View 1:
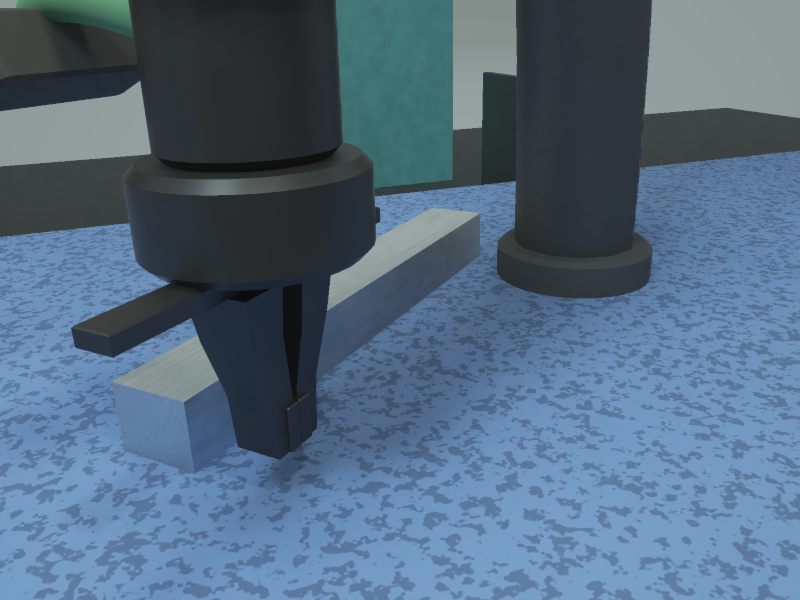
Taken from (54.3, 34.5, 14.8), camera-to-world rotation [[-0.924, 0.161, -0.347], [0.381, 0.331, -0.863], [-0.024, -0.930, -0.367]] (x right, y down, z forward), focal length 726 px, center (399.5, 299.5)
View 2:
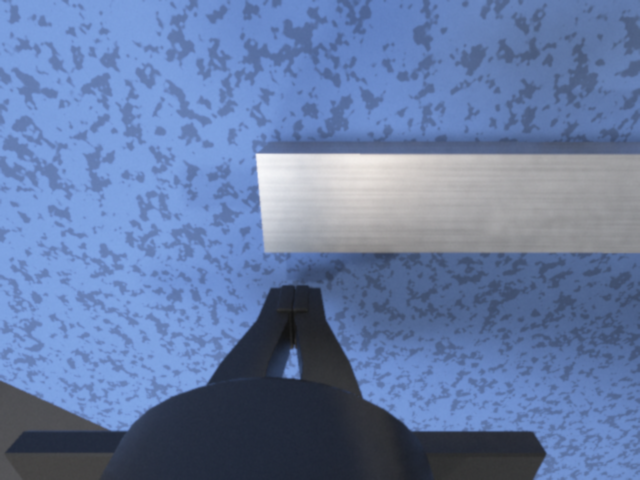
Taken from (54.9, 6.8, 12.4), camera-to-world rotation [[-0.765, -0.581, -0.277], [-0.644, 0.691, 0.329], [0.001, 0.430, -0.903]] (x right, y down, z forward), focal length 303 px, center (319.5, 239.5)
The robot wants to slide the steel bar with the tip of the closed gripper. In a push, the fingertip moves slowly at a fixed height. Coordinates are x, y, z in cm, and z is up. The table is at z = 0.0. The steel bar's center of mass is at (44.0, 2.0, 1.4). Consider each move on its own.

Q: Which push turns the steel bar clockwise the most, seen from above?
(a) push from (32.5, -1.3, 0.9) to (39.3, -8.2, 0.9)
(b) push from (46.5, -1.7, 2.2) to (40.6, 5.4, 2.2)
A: (b)
